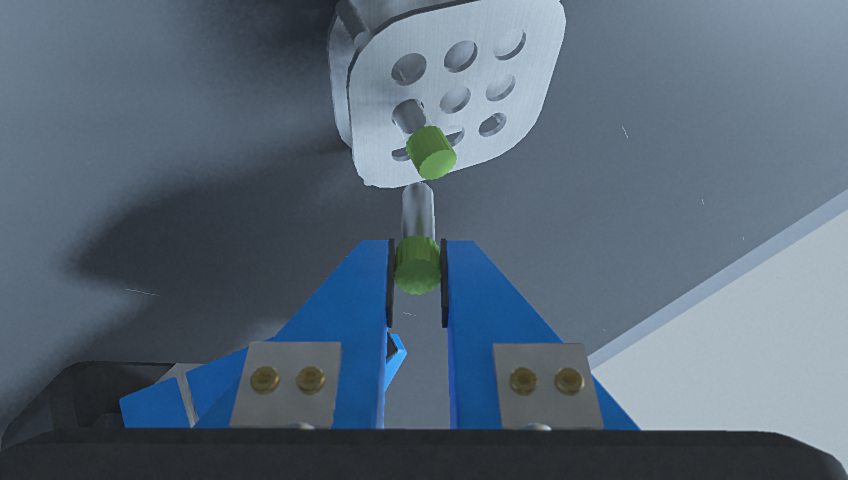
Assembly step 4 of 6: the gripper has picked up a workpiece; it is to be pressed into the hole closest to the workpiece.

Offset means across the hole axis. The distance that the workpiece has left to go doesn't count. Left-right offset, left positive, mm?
3 mm
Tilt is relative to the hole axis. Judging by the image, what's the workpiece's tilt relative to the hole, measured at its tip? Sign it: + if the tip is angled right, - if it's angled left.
14°
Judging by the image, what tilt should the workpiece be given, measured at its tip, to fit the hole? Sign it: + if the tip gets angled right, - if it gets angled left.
-14°
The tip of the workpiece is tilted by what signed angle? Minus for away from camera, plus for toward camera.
-28°
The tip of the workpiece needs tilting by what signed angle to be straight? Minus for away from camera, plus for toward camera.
+28°
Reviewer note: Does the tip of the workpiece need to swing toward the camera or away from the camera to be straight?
The tip needs to swing 28° toward the camera.
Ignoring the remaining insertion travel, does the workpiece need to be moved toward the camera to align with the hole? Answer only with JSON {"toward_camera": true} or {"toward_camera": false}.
{"toward_camera": false}
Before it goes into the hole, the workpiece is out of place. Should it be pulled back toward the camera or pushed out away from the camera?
Pushed out
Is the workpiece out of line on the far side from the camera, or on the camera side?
On the camera side, 1 mm.
